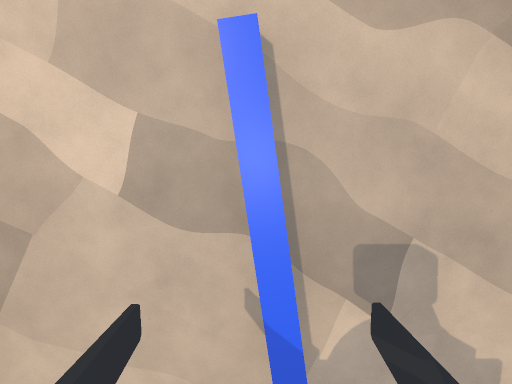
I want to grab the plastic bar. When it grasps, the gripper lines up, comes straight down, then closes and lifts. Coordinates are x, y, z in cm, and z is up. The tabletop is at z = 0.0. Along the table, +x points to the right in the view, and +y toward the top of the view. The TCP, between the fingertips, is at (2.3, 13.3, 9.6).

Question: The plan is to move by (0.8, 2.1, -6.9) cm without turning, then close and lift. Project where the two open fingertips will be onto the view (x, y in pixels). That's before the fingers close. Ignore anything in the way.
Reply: (196, 217) and (341, 217)

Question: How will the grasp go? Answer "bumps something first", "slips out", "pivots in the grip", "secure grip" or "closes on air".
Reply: closes on air
